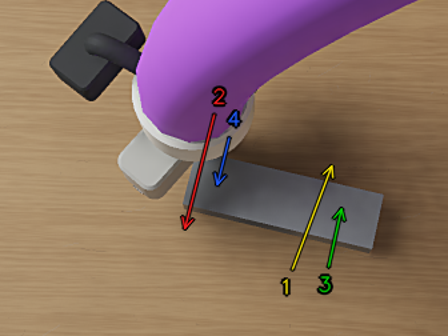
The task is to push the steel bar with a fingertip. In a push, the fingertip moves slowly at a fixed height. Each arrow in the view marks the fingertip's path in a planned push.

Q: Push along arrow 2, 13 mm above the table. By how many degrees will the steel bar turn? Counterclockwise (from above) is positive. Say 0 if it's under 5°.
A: 36

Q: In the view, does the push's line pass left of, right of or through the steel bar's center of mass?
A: Left of it

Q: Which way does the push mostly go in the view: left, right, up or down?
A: down

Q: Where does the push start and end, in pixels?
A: From [214, 114] to [185, 228]
